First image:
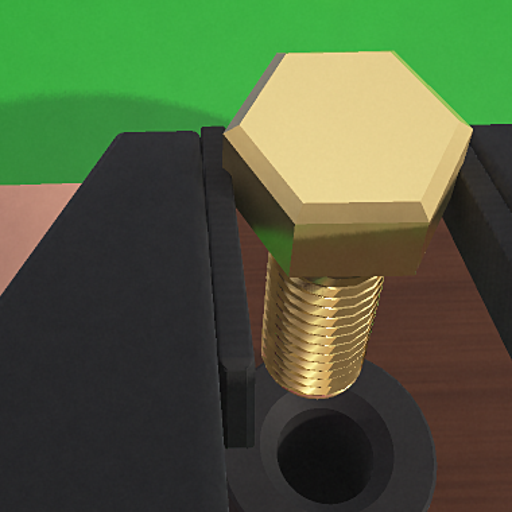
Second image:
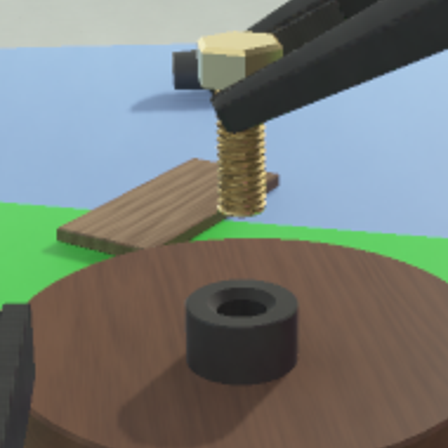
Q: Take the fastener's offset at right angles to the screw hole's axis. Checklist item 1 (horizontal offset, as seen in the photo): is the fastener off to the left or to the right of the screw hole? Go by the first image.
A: Left

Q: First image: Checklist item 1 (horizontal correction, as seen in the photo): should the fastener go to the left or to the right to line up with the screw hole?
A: Right

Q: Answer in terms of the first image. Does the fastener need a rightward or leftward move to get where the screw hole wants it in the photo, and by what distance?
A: Rightward, 3 mm
